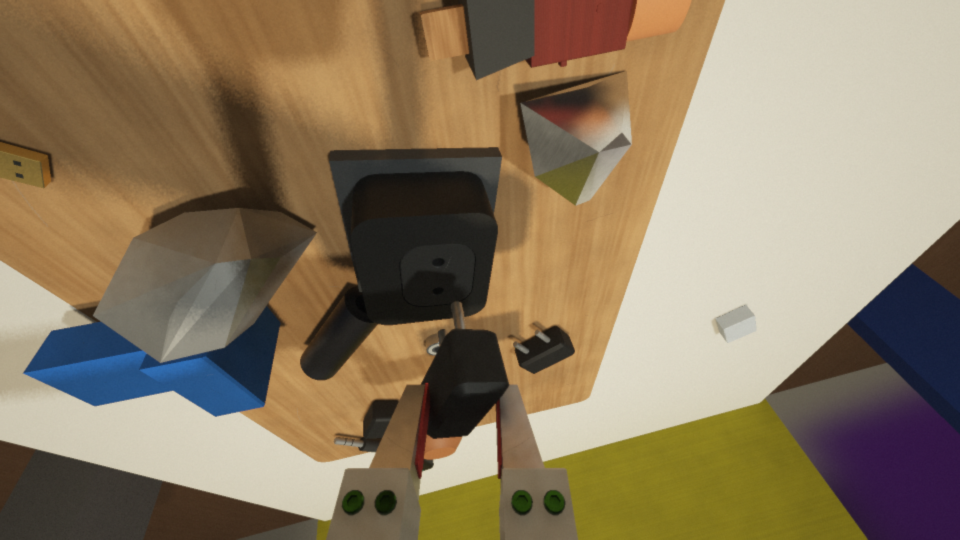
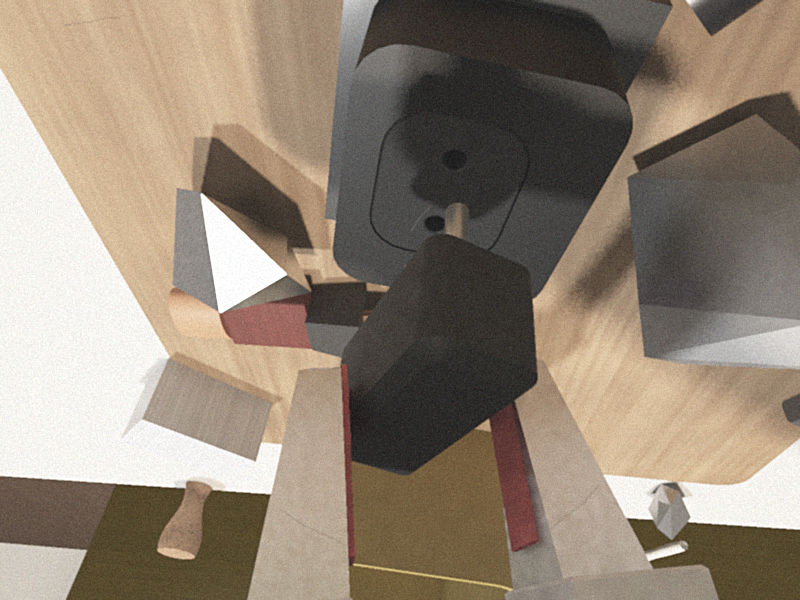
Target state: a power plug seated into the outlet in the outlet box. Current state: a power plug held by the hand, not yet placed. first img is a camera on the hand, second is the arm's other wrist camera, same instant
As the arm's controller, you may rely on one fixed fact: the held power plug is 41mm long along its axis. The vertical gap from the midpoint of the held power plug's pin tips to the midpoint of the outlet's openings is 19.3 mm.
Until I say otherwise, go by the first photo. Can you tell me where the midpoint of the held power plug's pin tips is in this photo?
(448, 318)
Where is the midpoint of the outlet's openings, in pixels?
(438, 277)
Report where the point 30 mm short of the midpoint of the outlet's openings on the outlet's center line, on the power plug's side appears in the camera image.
(447, 335)
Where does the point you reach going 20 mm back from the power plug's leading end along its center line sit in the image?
(456, 361)
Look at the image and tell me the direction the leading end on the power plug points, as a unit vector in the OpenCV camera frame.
[-0.20, -0.73, 0.66]
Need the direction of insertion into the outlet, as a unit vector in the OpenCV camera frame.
[-0.20, -0.73, 0.66]
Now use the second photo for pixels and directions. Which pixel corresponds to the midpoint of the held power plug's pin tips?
(433, 241)
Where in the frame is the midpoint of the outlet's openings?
(444, 194)
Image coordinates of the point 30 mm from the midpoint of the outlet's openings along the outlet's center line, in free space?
(436, 294)
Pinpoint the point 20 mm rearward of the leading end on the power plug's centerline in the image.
(426, 319)
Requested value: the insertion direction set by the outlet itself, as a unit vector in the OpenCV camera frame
[0.10, -0.77, 0.63]
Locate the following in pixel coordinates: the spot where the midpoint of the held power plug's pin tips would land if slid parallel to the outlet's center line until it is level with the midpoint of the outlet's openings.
(439, 180)
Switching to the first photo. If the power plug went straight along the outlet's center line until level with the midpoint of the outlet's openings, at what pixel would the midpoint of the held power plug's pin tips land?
(442, 282)
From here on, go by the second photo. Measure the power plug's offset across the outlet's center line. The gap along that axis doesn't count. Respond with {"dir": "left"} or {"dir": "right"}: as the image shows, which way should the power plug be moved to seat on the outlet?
{"dir": "right"}
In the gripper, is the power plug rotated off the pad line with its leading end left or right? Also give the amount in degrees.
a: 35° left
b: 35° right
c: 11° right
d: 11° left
c
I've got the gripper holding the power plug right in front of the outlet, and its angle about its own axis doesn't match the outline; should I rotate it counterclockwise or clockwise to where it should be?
Rotate it 16° counterclockwise.
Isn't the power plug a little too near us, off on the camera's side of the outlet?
Yes
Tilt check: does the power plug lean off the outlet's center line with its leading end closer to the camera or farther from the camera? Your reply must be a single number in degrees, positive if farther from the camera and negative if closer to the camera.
0
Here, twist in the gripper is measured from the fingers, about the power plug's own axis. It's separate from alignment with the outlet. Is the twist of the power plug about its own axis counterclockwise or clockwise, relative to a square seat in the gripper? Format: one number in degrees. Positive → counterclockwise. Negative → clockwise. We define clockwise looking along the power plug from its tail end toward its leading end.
-21
